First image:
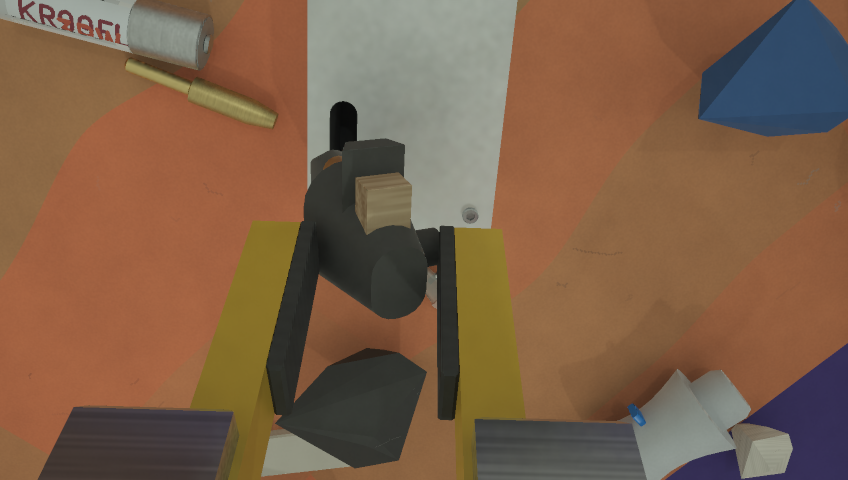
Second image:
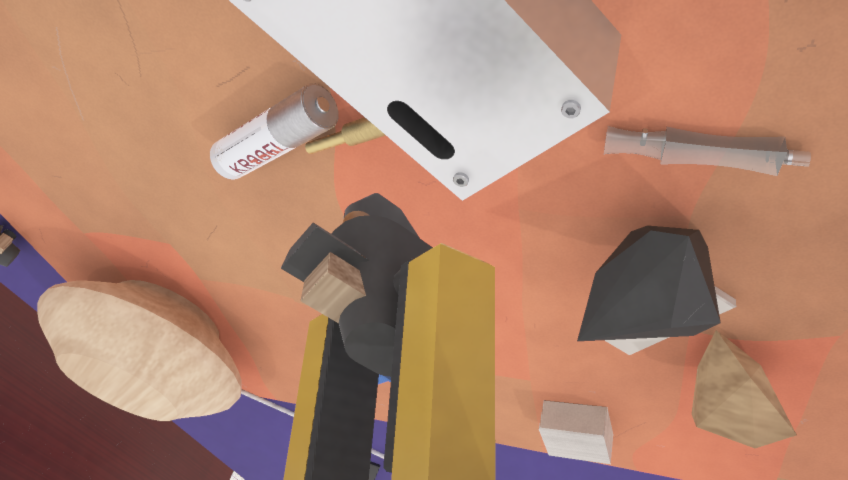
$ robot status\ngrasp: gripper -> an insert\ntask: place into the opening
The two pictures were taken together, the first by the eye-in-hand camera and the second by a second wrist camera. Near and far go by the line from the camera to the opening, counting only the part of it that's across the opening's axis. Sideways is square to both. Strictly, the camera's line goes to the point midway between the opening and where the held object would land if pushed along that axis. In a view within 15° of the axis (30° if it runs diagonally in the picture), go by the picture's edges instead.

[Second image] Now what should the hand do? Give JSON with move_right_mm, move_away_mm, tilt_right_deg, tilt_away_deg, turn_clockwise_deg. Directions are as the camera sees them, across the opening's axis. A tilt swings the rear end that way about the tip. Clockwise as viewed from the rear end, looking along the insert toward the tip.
{"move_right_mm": 0.1, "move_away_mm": -3.0, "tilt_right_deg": -12, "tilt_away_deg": 22, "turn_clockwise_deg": 2}
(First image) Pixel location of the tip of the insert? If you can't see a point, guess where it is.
(316, 176)
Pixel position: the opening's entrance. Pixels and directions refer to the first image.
(343, 143)
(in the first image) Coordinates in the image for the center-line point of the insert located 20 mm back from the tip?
(347, 216)
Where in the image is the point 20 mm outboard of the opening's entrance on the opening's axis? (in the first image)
(332, 168)
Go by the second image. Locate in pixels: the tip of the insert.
(386, 204)
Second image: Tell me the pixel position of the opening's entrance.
(421, 131)
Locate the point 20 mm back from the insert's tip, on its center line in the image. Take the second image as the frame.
(385, 258)
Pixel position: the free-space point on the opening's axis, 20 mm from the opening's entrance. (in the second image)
(394, 188)
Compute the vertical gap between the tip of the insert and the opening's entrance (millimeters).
22.7 mm
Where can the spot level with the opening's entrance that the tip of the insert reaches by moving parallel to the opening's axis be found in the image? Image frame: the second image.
(416, 139)
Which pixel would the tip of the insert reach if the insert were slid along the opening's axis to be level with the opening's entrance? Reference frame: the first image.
(330, 146)
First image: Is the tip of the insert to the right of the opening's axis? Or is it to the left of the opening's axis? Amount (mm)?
left, 2.3 mm
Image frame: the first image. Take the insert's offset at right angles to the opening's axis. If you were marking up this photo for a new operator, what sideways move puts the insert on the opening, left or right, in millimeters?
Right, 2.3 mm
